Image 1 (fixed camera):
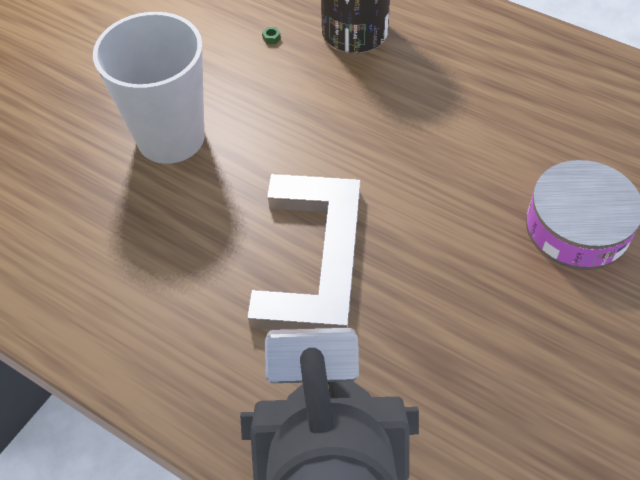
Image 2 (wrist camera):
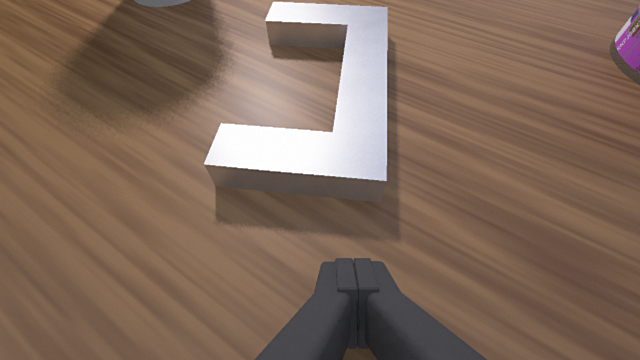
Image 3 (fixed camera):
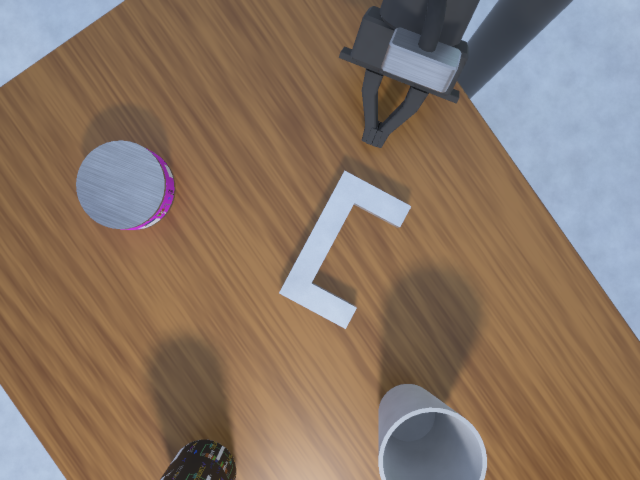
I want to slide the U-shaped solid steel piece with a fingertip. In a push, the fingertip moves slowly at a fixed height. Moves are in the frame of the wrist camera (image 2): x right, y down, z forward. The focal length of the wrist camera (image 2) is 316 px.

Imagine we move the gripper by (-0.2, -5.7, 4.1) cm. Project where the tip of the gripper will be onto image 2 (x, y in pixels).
(338, 133)

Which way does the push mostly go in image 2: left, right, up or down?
up

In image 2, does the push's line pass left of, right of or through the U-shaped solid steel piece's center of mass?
Through it

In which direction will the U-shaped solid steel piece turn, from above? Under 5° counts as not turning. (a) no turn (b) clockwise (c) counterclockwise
a

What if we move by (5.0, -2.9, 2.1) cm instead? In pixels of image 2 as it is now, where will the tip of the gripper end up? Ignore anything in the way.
(471, 196)
